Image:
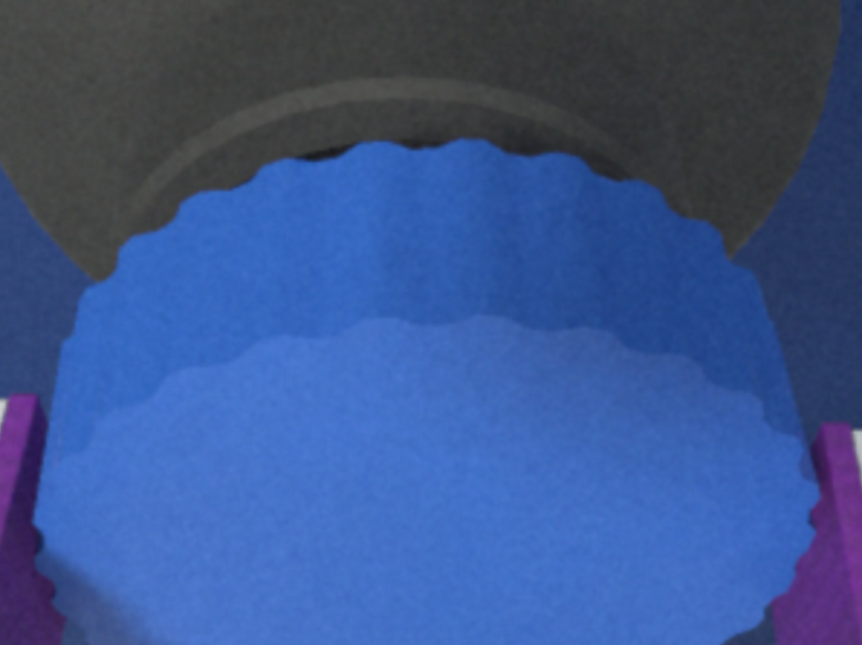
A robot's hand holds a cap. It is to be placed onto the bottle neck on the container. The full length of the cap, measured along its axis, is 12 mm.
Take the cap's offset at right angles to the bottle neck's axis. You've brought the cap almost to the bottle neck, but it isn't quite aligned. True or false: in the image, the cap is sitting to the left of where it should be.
False
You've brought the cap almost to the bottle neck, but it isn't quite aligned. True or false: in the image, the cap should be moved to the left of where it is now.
True
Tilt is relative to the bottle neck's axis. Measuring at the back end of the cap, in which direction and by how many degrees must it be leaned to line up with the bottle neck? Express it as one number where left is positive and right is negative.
+2°
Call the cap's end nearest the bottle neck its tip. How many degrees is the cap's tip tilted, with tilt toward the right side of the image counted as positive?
-2°
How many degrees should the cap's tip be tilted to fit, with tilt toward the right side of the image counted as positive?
2°
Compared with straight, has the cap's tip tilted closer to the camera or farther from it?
Closer to the camera.
